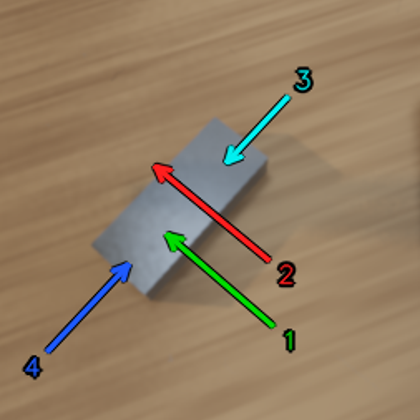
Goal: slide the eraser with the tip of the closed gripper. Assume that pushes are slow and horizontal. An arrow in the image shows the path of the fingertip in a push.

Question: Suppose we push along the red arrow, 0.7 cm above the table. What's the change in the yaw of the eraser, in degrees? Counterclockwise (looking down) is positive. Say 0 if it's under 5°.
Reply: 51
